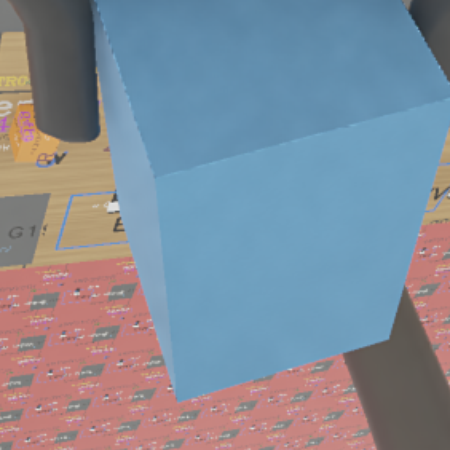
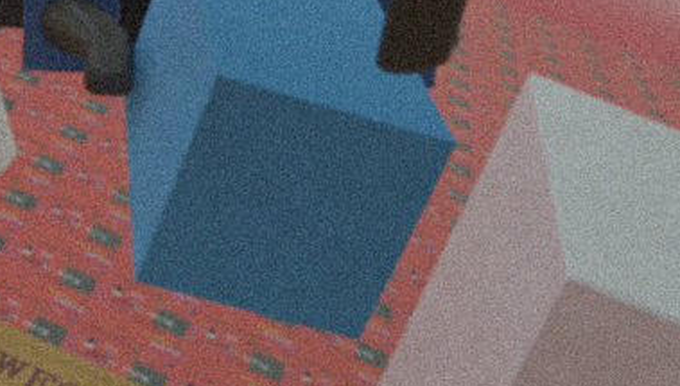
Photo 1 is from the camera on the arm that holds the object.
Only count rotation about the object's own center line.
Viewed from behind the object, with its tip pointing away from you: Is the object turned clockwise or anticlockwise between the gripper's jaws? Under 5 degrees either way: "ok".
Anticlockwise
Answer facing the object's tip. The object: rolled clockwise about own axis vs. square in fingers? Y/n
Yes
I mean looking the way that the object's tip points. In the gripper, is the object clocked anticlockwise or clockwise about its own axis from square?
Anticlockwise
